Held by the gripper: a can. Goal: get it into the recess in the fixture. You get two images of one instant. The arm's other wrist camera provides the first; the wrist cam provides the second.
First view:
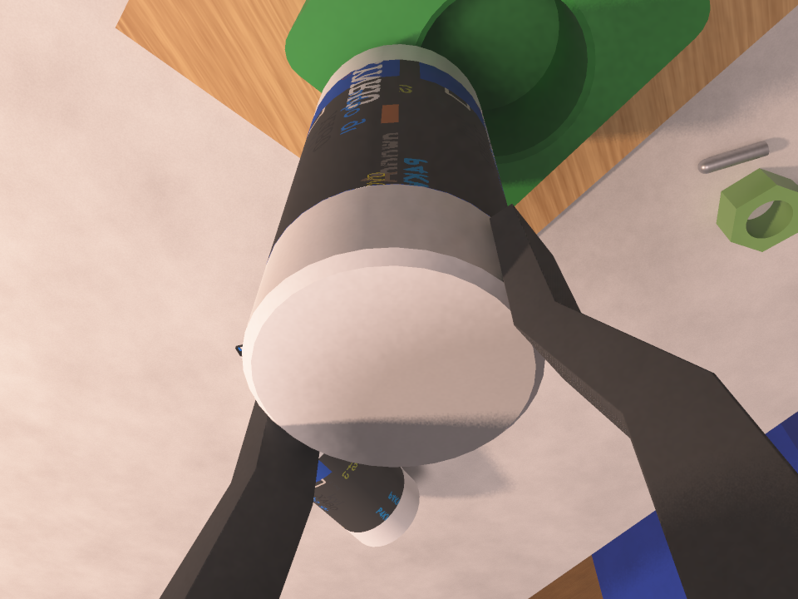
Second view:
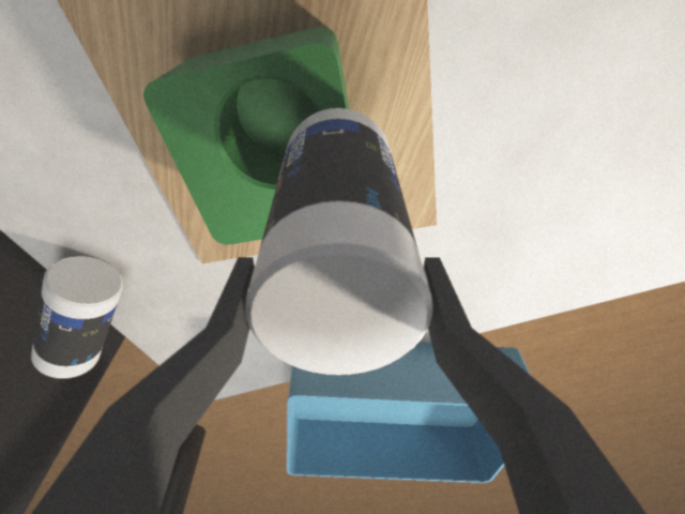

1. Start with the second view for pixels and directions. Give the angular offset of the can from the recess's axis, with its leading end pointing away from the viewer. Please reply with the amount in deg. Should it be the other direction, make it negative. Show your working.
If it were straight, the can would be seen about 23° from end-on
It's seen about 24° from end-on
Its tail end leans 24 - 23 = 1° away from the viewer, so its leading end points toward the viewer
Answer: -1

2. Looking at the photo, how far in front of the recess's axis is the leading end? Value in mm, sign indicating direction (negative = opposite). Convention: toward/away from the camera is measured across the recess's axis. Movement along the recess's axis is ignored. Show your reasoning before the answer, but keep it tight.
The second view: leading end at (338, 161), recess at (272, 137)
The first view: leading end at (398, 129), recess at (501, 79)
Let g be the gap along the axis, d the offset away from the second view's camera, and s the offset to the right in the second view
s ≈ 35.7 mm
In the second view it looks -3.7 mm out along the axis: 0.37 g + 0.9 d - 0.21 s = -3.7
In the first view it looks 0.1 mm out along the axis: 0.35 g - 0.94 d - 0.02 s = 0.1
Solving: g = 6.5 mm, d = 1.6 mm
Answer: -1.6

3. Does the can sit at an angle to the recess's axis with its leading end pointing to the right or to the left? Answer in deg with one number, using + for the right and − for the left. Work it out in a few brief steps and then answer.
Leading end at (338, 161)
50 mm back along its center line: (338, 210)
If it were straight, that would be at (338, 209)
The difference has a component of 0.6 px to the right
At about 2.38 px/mm, that's 0.6 / 2.38 = 0.3 mm
Its tail end leans asin(0.3 / 50) = 0° that way
Answer: 0

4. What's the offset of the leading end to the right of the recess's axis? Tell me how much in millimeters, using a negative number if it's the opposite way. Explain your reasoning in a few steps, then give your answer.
Leading end at (338, 161), recess at (272, 137)
Gap along the axis ≈ 6.6 mm
Pushed straight in, it lands at (338, 156)
Its miss has a component of 68.3 px to the right
Scale that way ≈ 1.91 px/mm
Offset = 68.3 / 1.91 = 35.8 mm
Answer: 35.8
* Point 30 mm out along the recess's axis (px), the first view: (515, 114)
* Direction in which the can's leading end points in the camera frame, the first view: [0.01, -0.62, 0.78]
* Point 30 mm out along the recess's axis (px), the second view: (263, 161)
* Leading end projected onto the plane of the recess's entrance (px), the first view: (398, 121)

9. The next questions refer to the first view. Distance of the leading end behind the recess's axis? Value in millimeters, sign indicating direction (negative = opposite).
6.4

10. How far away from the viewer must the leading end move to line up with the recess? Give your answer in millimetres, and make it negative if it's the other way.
-6.4
